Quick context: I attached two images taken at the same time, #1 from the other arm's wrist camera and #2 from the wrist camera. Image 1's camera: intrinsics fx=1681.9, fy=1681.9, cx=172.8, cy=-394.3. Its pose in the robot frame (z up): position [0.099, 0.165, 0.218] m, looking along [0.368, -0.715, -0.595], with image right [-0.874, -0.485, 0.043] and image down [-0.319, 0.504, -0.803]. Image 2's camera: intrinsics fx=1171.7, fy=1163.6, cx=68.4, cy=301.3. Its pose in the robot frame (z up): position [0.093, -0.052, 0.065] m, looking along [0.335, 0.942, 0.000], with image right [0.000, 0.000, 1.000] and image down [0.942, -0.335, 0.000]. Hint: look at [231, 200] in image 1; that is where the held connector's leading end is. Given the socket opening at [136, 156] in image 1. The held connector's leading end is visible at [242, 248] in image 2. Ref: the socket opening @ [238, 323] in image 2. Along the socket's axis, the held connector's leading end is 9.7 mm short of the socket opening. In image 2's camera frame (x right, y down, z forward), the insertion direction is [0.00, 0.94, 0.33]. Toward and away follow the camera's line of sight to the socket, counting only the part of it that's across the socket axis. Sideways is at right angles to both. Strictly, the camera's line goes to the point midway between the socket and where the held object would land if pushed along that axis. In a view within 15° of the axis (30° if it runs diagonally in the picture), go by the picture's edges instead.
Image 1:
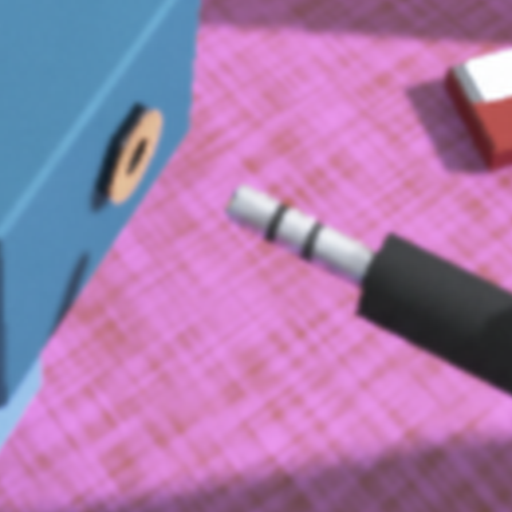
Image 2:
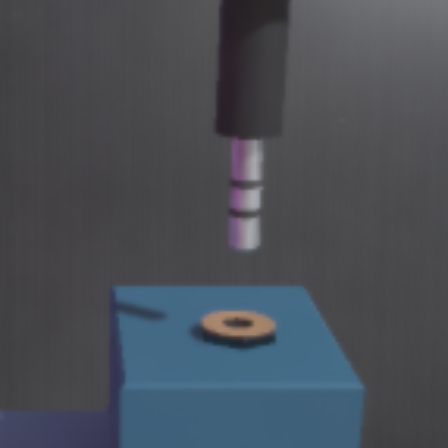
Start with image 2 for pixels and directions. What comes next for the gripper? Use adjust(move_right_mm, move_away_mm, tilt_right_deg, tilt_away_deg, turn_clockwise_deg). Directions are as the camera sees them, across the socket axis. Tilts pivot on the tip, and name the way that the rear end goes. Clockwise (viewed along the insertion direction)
adjust(-0.1, 0.5, 0, 0, 0)
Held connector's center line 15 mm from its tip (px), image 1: [384, 278]
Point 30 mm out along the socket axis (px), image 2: [250, 76]
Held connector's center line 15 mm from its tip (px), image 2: [248, 124]
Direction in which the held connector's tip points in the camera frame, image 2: [0.00, 0.94, 0.33]
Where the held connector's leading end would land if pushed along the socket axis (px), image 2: [238, 324]
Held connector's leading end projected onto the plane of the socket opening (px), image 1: [139, 153]
